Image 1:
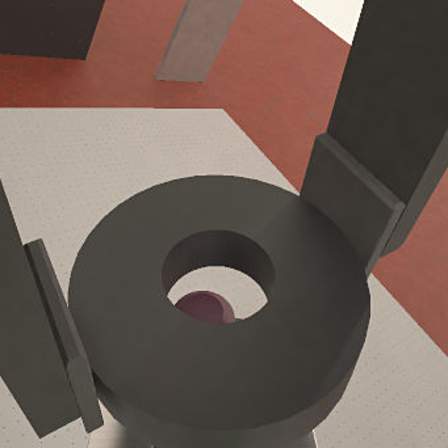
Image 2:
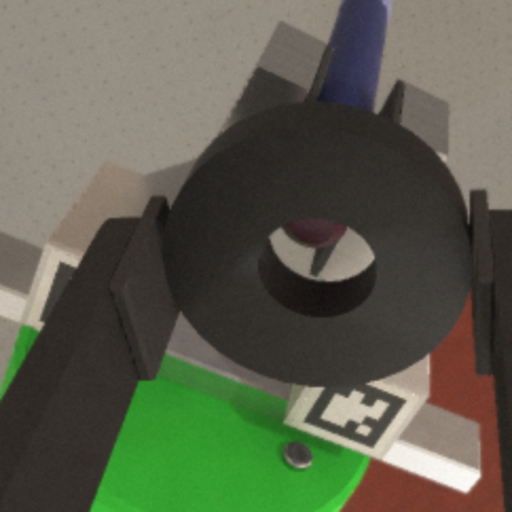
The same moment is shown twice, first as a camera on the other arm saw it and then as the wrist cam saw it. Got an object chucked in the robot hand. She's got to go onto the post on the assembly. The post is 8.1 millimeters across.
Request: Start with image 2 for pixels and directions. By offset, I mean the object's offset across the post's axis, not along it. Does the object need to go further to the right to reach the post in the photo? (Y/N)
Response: N

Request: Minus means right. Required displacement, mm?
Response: 2 mm

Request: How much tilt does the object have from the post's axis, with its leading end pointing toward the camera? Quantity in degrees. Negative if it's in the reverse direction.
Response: 0

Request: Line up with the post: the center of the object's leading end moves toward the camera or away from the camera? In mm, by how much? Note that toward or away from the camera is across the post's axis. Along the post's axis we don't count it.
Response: 0 mm
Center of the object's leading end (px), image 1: [216, 308]
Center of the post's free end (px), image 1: [202, 311]
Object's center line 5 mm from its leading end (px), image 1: [217, 283]
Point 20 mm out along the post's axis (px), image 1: [202, 191]
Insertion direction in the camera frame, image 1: [0.00, 0.79, 0.61]
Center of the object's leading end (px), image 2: [325, 235]
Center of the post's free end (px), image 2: [312, 225]
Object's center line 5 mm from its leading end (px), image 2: [320, 259]
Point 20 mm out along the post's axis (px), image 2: [285, 334]
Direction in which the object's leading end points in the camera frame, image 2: [0.02, -0.50, 0.87]
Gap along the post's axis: 1 mm
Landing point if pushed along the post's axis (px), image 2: [325, 232]
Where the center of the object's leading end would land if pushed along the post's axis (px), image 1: [216, 312]
